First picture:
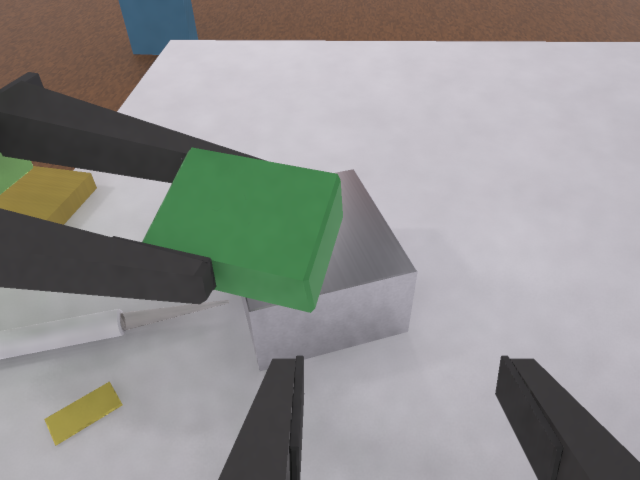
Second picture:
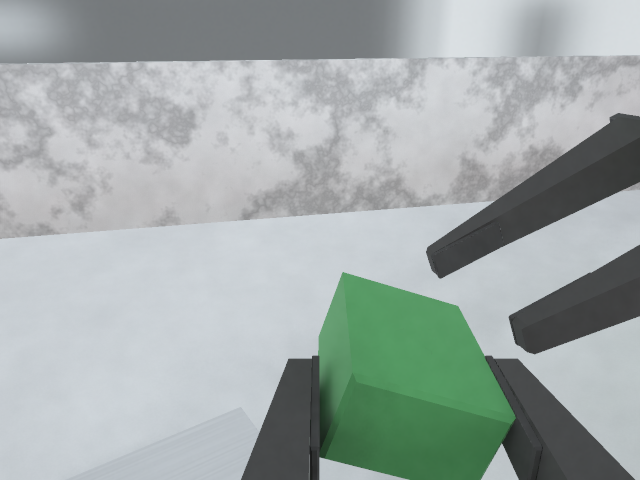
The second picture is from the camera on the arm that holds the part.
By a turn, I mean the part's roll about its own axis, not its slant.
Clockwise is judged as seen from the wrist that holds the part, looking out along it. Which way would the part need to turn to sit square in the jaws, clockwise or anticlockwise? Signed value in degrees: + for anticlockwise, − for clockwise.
18
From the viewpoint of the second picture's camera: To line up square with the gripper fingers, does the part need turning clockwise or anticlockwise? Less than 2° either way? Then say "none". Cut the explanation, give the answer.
anticlockwise
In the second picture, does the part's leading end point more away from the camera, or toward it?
away
